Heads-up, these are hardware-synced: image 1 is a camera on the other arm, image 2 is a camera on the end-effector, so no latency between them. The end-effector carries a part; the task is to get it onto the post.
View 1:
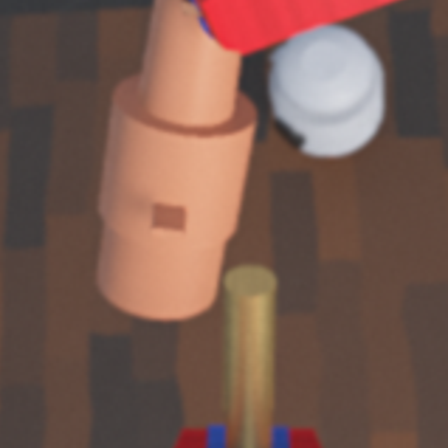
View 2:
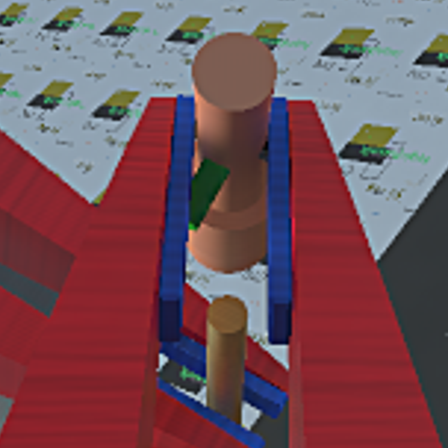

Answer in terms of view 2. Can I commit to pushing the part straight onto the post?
Not yet. Swing the part's tail end 10.1° away from the camera, pivoting on its leading end. Shift the part 11.4 mm toward the camera. Then slide it straight on.
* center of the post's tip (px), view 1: (250, 280)
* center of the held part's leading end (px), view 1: (156, 286)
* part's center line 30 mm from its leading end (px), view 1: (197, 31)
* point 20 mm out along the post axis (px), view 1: (251, 128)
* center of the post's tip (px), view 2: (227, 313)
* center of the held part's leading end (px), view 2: (228, 230)
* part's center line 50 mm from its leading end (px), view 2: (233, 93)
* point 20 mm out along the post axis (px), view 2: (230, 247)
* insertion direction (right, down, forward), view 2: [-0.05, 0.66, 0.75]
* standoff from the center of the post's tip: 3.1 mm
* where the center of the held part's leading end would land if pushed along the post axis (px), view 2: (228, 241)
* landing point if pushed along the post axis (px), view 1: (157, 309)
